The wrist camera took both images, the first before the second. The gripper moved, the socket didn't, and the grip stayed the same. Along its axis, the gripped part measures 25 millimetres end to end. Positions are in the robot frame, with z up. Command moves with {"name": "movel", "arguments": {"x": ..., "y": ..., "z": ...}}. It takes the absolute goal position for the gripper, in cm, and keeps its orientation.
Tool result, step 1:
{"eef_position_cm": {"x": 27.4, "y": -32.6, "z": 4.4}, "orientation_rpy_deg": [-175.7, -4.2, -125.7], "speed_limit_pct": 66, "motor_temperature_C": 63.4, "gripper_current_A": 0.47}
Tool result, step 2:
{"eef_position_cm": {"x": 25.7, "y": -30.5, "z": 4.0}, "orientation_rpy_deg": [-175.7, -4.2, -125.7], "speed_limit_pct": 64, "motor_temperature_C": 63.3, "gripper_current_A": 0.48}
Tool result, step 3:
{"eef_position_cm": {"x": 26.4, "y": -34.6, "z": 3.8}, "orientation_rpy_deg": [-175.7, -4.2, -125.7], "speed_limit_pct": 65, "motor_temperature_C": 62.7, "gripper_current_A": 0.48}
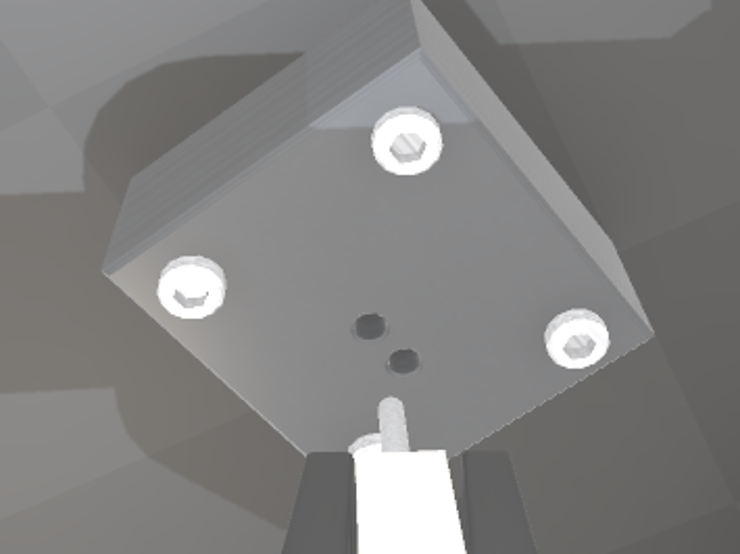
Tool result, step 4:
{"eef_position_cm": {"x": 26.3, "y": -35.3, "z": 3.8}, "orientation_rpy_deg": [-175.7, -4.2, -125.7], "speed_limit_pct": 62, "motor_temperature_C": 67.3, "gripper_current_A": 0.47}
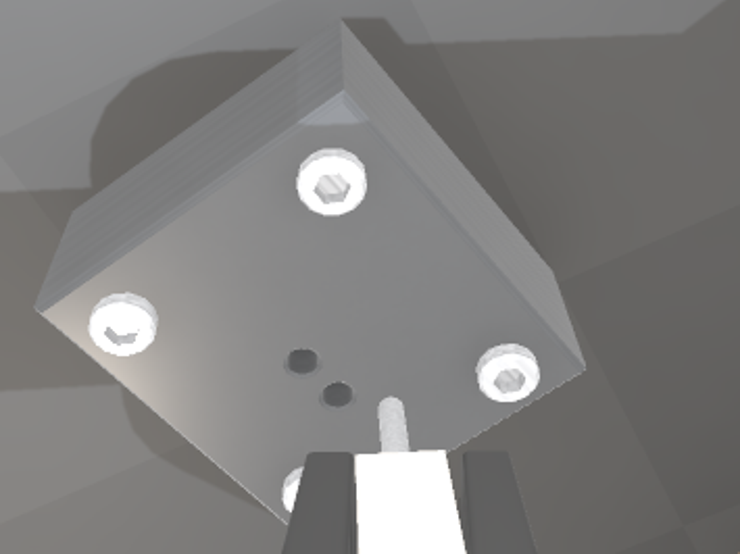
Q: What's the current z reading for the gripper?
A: 3.8

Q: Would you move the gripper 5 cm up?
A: {"name": "movel", "arguments": {"x": 26.3, "y": -35.3, "z": 8.8}}
